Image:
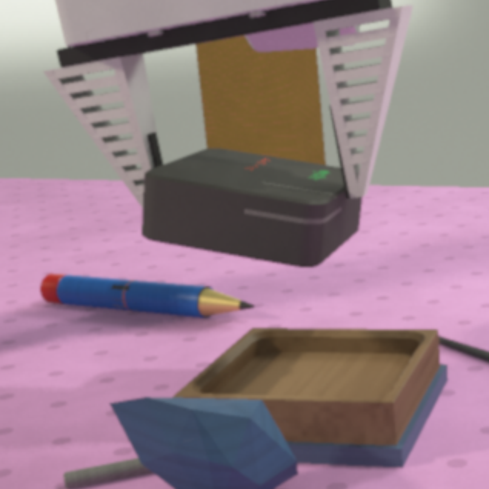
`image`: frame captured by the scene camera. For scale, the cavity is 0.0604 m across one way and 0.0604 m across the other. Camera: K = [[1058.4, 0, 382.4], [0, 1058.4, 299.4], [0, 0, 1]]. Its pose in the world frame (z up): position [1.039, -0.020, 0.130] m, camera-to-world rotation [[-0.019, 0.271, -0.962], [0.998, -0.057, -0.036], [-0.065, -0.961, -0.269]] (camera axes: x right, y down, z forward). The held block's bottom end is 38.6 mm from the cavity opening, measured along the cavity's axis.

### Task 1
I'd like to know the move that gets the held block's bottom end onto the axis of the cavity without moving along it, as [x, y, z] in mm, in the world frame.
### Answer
[21.3, 18.3, 0.0]
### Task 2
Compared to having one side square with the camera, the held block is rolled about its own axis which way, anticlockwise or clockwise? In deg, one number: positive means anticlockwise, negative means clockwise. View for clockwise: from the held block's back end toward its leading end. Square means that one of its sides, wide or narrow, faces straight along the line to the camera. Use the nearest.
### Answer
-18.2
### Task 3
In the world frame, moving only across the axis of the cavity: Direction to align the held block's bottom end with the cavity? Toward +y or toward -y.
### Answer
+y
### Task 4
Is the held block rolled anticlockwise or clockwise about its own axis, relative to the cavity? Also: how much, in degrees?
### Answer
anticlockwise, 0.9 deg
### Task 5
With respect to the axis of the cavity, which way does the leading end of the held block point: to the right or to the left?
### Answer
left
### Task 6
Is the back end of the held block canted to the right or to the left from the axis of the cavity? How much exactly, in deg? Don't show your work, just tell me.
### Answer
right, 10.0 deg
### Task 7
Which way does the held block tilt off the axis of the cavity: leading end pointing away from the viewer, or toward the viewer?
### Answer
away
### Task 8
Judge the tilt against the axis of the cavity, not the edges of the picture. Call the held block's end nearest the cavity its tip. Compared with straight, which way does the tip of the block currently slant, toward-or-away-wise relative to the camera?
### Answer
Away from the camera
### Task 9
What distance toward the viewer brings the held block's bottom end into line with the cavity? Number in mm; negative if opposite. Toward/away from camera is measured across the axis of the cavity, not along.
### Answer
24
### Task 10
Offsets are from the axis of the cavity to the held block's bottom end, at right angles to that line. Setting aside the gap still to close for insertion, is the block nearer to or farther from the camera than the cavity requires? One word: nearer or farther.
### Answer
farther
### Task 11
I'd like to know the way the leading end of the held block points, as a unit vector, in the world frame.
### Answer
[-0.03, -0.18, -0.98]
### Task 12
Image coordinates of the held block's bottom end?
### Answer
[255, 233]
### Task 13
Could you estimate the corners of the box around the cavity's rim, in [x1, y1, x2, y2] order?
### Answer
[190, 331, 423, 395]
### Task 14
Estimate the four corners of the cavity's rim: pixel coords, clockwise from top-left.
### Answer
[190, 391], [258, 331], [423, 332], [382, 395]
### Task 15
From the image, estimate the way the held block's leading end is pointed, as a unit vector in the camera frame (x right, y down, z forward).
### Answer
[-0.12, 0.95, 0.30]
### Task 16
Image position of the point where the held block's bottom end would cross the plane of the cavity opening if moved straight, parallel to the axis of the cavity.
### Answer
[266, 343]
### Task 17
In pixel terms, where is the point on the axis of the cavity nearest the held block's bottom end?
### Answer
[304, 244]
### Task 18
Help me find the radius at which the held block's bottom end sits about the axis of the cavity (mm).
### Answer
28 mm
